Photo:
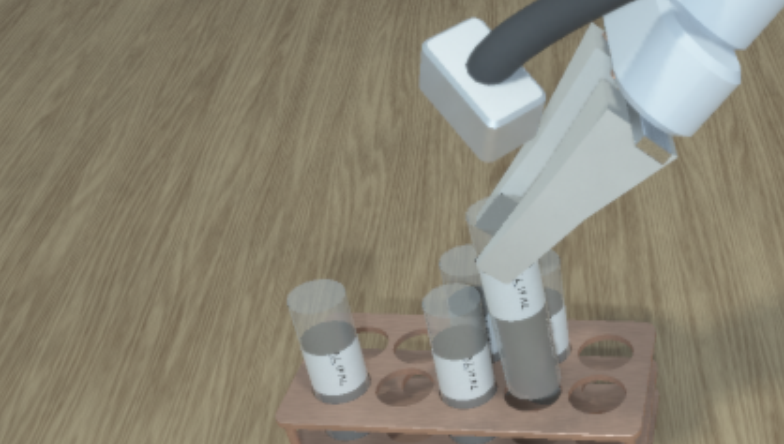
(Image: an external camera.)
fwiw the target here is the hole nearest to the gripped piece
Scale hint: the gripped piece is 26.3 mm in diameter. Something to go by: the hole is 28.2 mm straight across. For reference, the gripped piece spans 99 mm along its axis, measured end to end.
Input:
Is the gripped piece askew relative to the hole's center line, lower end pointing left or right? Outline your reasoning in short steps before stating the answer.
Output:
Lower end at (534, 382)
50 mm back along its center line: (516, 301)
If it were straight, that would be at (523, 300)
The difference has a component of 6.5 px left
At about 2.22 px/mm, that's 6.5 / 2.22 = 2.9 mm
Its back end leans asin(2.9 / 50) = 3° that way, so its lower end points right
Answer: Right
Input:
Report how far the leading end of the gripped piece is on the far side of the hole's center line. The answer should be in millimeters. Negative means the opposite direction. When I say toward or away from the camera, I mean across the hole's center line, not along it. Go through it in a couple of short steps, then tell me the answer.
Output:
Lower end at (534, 382), hole at (532, 391)
Gap along the axis ≈ 4.2 mm
Pushed straight in, it lands at (535, 388)
Its miss has a component of 2.5 px farther from the camera
Scale that way ≈ 1.36 px/mm
Offset = 2.5 / 1.36 = 1.8 mm
Answer: 1.8
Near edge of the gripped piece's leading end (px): (537, 398)
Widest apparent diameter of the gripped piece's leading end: 49 px
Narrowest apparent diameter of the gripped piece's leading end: 32 px
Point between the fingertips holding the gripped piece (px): (490, 252)
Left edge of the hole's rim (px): (503, 396)
